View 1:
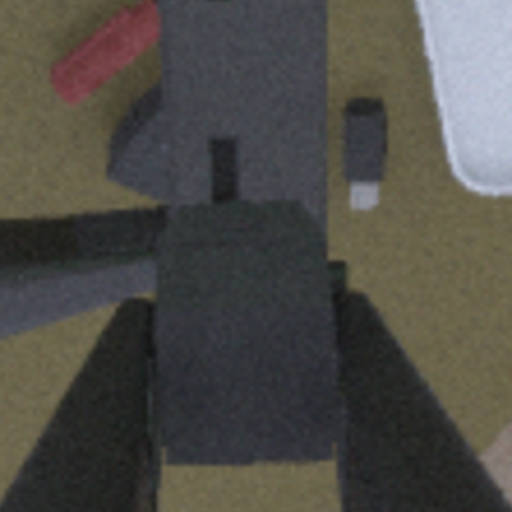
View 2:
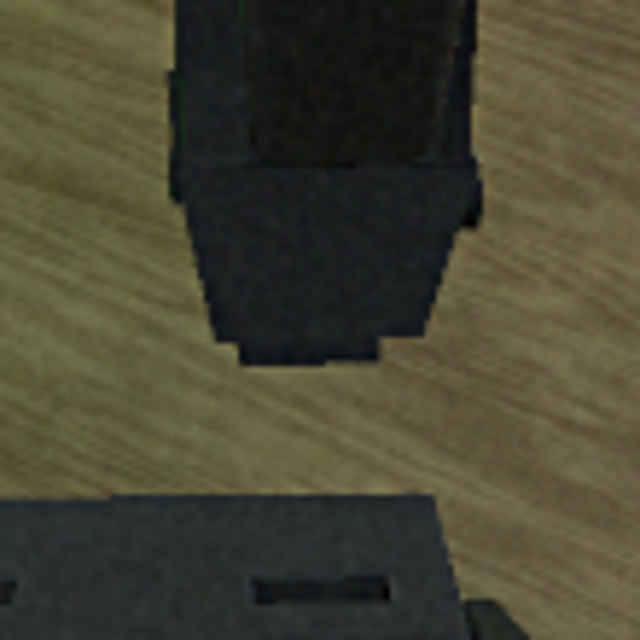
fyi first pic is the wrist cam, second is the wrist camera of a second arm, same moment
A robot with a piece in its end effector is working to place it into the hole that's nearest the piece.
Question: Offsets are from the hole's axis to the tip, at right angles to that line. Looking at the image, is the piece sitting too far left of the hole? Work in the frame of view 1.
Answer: No
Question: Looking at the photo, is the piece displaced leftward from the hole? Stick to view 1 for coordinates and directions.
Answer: No
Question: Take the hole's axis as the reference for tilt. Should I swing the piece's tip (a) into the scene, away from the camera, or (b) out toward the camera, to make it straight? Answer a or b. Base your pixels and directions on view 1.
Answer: b
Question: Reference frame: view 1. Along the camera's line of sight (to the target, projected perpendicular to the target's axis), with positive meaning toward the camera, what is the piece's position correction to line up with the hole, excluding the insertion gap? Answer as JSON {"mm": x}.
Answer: {"mm": -2.9}
